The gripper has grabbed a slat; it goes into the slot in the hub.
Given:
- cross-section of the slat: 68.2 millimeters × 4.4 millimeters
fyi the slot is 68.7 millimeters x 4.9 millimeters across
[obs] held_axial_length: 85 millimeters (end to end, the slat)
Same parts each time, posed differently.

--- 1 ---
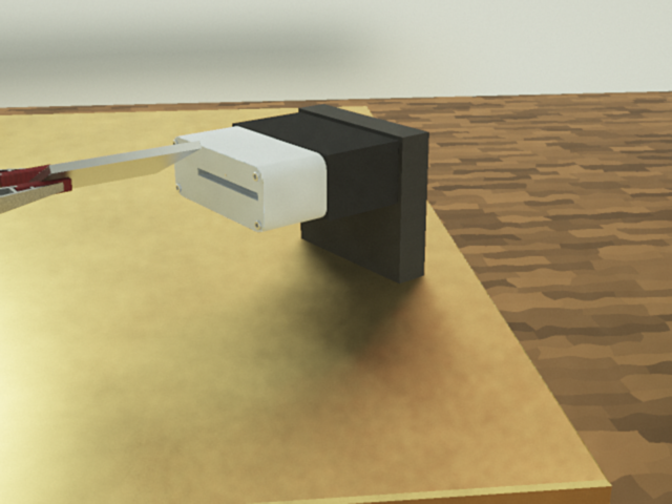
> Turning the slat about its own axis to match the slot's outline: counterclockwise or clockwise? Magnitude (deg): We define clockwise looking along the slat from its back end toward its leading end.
Clockwise, 25.1°
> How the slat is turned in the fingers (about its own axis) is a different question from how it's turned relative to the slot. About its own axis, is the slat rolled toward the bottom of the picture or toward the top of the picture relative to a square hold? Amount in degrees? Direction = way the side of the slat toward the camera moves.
Up, 28.8°
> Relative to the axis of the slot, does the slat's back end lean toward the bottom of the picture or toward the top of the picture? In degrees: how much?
Up, 0.7°
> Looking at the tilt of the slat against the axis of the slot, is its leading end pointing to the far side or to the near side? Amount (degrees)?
Near side, 1.9°
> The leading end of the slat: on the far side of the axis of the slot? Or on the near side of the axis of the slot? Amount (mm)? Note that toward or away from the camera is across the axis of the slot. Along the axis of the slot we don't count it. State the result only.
Far side, 2.6 mm
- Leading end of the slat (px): (177, 157)

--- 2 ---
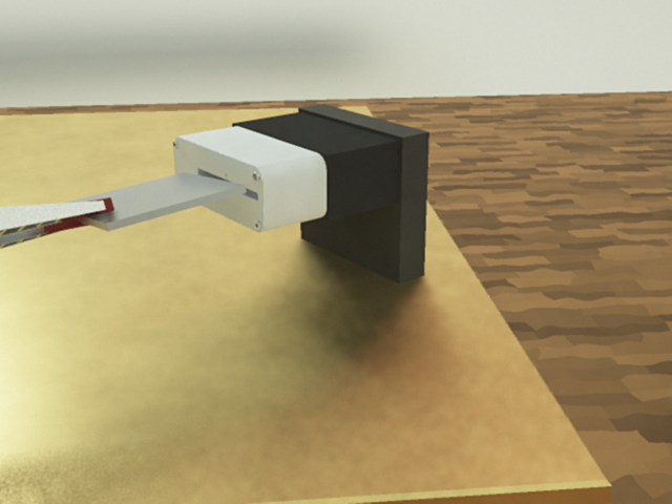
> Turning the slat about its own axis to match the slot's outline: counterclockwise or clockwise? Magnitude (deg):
Clockwise, 6.4°
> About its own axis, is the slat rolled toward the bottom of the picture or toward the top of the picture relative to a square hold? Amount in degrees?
Down, 22.7°
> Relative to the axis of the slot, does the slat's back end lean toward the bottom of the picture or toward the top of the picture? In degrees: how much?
Down, 2.8°
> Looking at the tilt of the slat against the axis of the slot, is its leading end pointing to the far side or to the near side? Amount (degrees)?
Far side, 0.5°
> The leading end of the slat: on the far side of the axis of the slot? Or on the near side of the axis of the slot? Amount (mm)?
Near side, 8.3 mm
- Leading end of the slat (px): (214, 181)

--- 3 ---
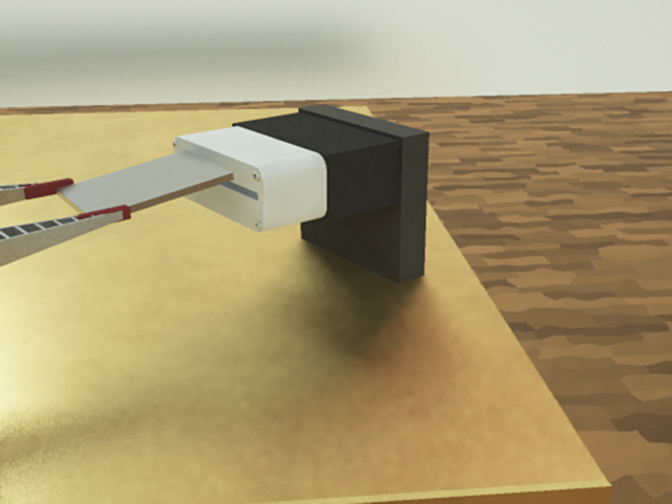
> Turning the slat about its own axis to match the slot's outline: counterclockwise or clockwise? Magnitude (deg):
Clockwise, 1.8°
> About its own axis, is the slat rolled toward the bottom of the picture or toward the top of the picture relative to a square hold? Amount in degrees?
Up, 0.4°
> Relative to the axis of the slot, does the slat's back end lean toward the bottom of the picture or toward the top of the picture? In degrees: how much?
Down, 6.0°
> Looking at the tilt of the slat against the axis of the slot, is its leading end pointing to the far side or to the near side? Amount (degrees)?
Near side, 8.4°
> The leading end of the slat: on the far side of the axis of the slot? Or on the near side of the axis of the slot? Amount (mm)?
Far side, 8.4 mm
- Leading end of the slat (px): (209, 163)

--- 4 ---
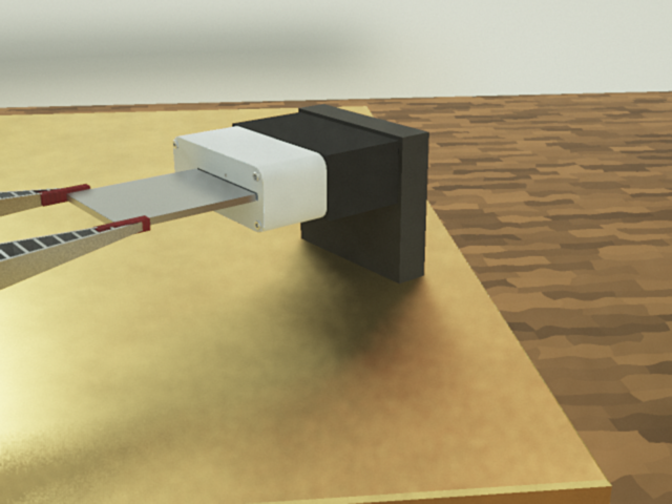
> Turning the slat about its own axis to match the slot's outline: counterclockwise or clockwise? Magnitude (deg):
0.0°
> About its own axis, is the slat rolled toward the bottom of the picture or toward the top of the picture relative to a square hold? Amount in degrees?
0.0°
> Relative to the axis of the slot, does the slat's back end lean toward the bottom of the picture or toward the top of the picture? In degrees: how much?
0.0°
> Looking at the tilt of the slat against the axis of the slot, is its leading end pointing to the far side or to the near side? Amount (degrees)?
0.0°
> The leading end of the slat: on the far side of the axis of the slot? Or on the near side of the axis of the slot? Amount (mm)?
0.0 mm
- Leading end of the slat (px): (224, 184)

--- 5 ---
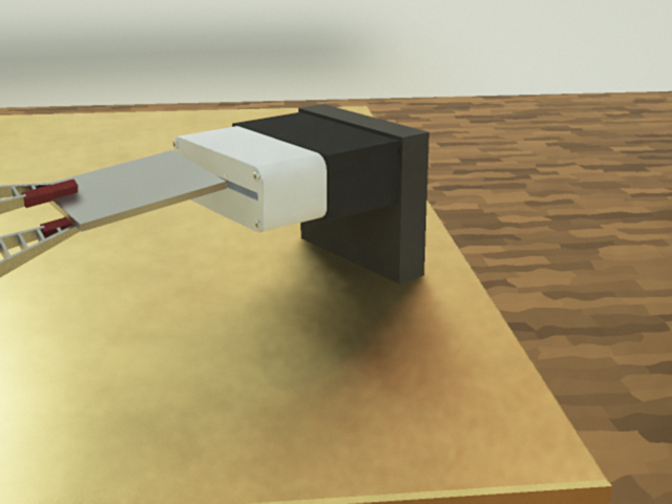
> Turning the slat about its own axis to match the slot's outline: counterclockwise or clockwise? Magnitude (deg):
Counterclockwise, 2.7°
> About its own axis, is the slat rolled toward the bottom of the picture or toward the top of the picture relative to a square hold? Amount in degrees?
Up, 23.6°
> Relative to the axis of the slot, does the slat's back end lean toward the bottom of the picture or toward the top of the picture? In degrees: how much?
Down, 4.2°
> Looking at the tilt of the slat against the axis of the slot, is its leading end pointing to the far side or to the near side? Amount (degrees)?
Near side, 4.9°
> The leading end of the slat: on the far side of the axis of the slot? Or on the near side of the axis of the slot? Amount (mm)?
Near side, 5.3 mm
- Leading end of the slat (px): (198, 168)

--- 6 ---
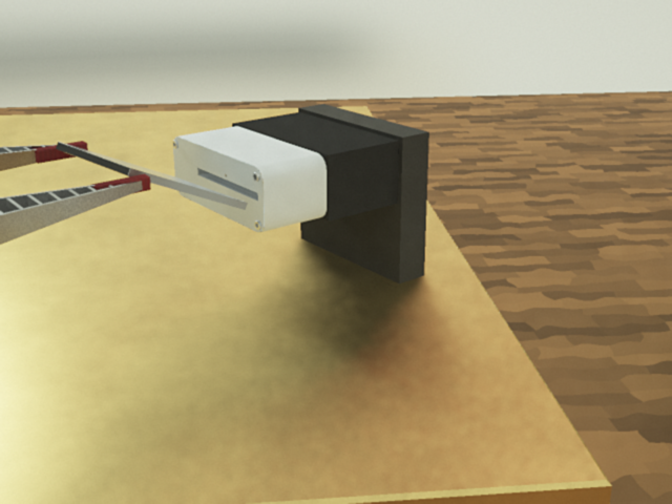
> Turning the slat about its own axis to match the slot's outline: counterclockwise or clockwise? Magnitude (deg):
Clockwise, 0.3°
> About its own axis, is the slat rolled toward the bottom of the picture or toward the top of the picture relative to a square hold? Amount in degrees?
Up, 4.0°
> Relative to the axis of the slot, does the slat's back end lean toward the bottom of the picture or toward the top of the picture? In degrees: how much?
Up, 21.1°
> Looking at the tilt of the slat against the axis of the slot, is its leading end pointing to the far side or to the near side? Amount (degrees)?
Far side, 17.5°
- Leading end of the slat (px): (208, 192)
